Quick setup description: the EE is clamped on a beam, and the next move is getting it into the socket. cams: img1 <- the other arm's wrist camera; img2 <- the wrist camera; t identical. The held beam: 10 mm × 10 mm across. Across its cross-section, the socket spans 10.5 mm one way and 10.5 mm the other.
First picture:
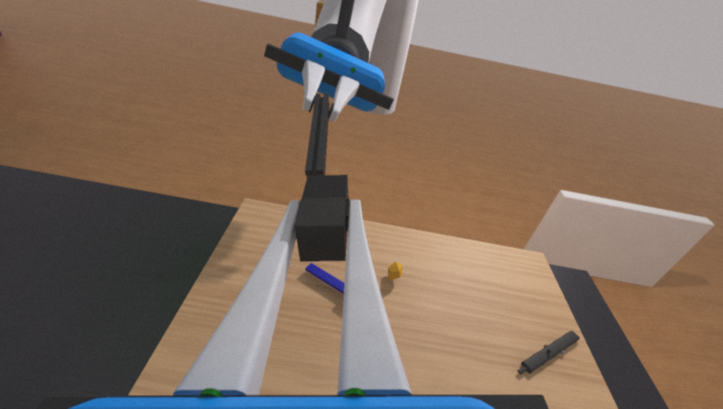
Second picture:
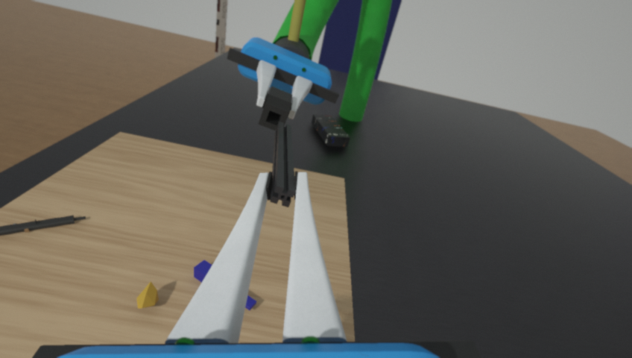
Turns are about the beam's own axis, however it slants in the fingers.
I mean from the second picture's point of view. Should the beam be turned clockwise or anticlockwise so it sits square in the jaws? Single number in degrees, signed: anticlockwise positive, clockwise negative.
25

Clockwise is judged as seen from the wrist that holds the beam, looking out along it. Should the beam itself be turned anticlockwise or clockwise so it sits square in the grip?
anticlockwise

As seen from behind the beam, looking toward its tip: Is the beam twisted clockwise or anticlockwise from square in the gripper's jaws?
clockwise

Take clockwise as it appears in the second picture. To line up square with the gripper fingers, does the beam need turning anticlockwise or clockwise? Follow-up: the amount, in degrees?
anticlockwise, 25 deg
